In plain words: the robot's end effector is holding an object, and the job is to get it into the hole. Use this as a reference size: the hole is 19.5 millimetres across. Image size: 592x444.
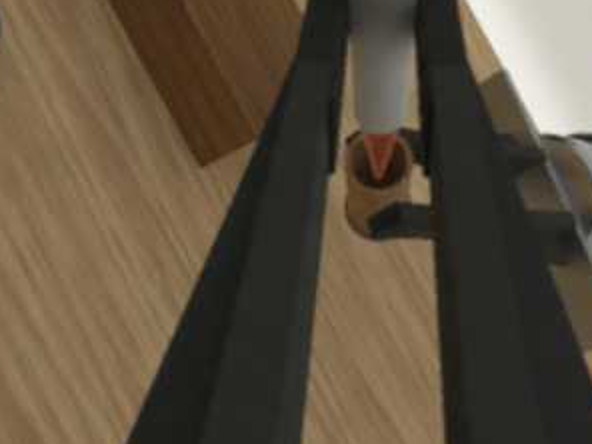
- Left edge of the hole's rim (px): [349, 160]
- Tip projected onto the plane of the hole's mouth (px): [378, 203]
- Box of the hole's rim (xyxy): [349, 133, 408, 189]
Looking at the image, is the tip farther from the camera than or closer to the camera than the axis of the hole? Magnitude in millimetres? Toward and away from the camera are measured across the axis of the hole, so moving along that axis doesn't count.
14.4 mm closer
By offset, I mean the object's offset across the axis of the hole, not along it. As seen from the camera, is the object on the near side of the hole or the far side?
near
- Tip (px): [378, 174]
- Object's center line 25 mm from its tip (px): [379, 137]
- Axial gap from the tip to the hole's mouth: 24.3 mm
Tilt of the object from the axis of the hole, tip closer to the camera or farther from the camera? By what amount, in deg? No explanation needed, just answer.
0.0°
